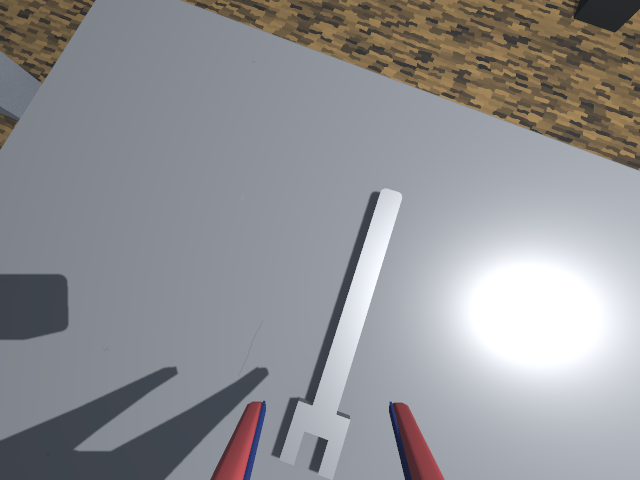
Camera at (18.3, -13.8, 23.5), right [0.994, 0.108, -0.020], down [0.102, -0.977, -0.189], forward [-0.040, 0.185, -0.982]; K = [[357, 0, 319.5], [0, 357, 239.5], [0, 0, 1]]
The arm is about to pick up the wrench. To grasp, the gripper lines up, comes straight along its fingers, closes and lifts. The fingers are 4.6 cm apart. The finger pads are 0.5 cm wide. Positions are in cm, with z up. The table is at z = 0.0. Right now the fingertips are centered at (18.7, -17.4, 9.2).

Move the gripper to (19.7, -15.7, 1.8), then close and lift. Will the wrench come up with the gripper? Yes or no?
No
